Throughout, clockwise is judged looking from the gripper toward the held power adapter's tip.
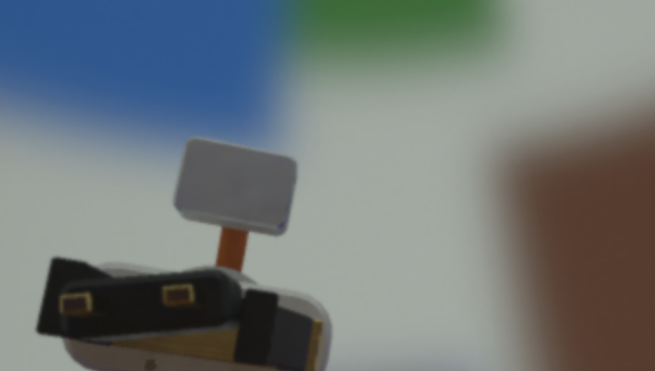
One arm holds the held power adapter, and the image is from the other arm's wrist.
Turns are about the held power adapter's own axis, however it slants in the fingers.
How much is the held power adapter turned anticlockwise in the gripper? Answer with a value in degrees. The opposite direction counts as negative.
-14
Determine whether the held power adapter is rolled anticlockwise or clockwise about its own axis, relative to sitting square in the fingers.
clockwise
